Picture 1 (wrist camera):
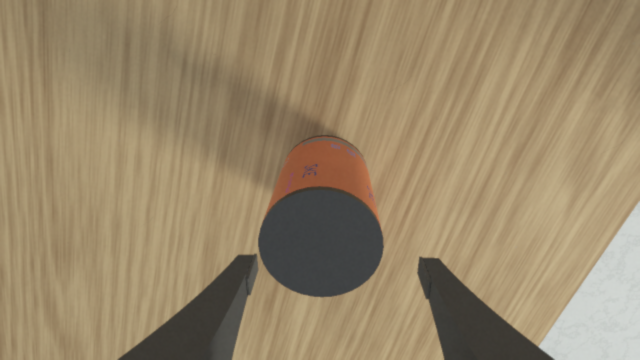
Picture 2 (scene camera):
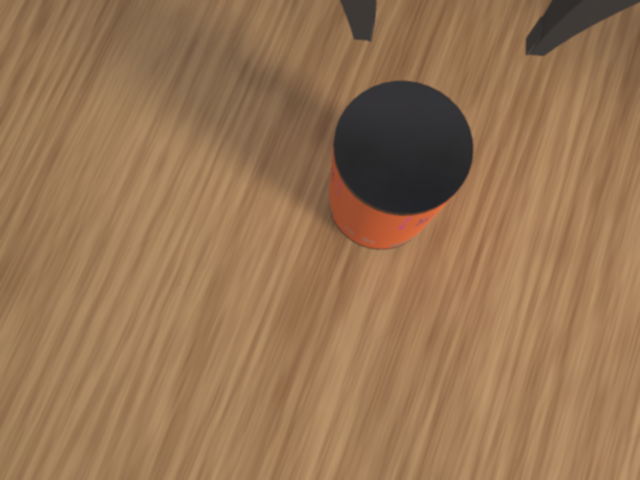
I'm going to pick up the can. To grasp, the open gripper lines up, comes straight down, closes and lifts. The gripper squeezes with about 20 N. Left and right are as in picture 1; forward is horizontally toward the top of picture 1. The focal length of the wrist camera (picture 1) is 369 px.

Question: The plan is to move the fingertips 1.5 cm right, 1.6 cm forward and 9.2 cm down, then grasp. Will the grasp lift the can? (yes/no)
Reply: no
